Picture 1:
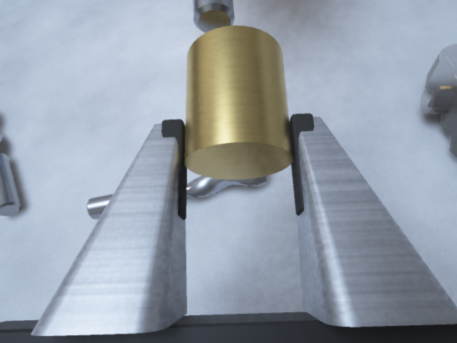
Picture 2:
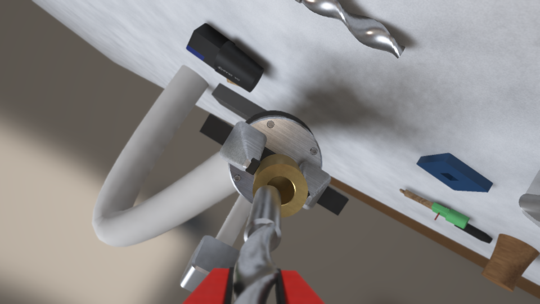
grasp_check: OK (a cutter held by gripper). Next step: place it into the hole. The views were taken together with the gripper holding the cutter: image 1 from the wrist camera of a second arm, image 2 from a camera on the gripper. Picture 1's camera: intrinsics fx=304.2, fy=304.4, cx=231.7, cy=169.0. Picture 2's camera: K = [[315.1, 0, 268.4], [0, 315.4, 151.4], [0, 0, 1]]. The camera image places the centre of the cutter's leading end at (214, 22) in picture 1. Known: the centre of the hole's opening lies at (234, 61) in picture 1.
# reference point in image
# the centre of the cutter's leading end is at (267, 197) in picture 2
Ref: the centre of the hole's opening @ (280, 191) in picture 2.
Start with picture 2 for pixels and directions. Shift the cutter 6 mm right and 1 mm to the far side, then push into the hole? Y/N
No. Tilt the cutter's rear end 2° right, pivoting on its leading end. Then make that move, and push it straight in.
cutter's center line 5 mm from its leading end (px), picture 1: (213, 8)
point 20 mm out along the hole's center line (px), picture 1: (232, 4)
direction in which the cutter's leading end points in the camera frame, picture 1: [0.07, 0.95, -0.30]
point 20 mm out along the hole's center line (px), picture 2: (282, 204)
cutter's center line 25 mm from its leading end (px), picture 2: (265, 218)
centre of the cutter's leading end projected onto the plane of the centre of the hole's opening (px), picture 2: (267, 190)
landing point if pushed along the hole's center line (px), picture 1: (214, 56)
